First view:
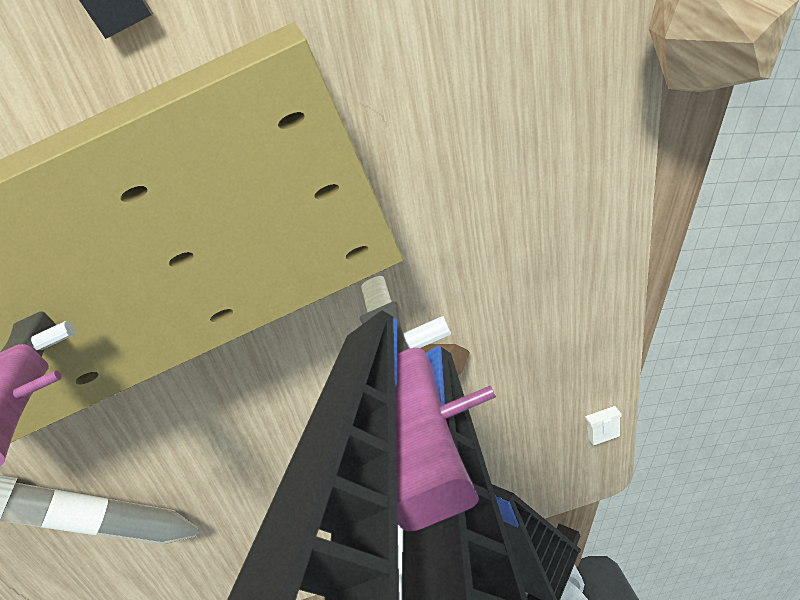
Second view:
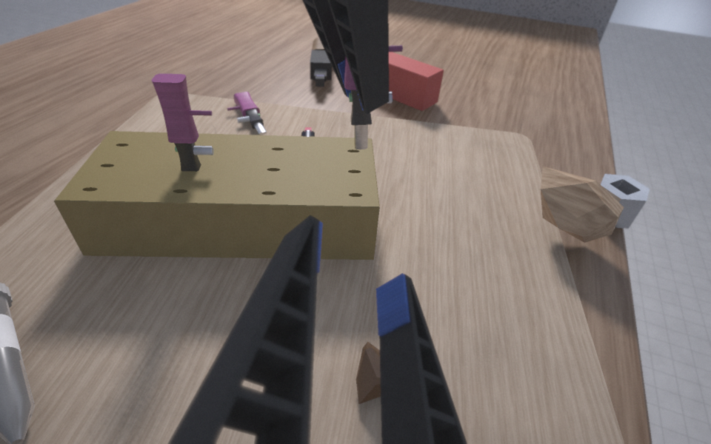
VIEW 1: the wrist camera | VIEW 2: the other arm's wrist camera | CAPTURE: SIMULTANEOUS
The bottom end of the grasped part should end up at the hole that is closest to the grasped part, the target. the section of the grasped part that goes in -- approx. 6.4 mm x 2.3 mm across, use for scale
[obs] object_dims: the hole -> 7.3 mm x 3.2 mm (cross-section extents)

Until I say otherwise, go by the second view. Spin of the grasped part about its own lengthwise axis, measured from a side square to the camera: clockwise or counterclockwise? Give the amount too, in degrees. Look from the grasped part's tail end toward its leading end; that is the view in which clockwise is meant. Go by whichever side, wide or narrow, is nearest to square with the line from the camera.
Unclear from this view: probably between 5 degrees clockwise and 26 degrees counterclockwise. A closer look or another angle would help.

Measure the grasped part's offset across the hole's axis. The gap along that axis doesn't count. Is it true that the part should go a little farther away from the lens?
No

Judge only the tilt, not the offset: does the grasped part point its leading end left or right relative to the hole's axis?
right

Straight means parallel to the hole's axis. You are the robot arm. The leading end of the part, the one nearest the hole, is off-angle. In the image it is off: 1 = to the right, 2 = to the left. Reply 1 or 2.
1

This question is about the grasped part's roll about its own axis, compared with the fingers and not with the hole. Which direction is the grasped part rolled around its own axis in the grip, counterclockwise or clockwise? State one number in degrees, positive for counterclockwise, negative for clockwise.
-25

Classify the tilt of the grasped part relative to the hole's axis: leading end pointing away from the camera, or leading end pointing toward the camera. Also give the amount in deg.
away, 5 degrees

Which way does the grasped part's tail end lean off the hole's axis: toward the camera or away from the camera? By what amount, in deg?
toward, 5 degrees
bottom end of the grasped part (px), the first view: (372, 281)
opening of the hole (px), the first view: (357, 252)
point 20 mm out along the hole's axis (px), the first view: (369, 285)
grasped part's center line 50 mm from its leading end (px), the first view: (414, 434)
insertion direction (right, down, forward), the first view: [-0.23, -0.51, 0.83]
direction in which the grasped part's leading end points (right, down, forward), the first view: [-0.20, -0.59, 0.78]
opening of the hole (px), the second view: (355, 195)
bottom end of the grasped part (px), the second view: (361, 148)
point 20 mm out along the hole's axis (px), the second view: (357, 162)
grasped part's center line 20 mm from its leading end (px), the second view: (361, 111)
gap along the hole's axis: 25.4 mm
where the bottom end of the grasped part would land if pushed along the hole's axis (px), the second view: (358, 190)
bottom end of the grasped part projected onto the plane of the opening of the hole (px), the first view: (356, 239)
